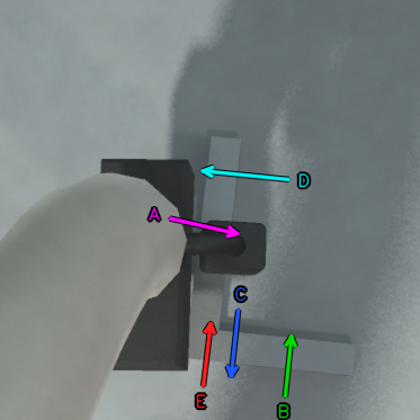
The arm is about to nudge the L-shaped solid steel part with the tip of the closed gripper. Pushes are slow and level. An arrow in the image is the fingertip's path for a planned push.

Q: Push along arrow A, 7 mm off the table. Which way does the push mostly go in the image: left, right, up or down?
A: right

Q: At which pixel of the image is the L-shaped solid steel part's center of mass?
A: [240, 286]

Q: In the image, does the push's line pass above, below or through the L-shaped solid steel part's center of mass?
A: Above it

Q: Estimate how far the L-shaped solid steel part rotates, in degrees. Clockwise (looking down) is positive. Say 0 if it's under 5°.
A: 18
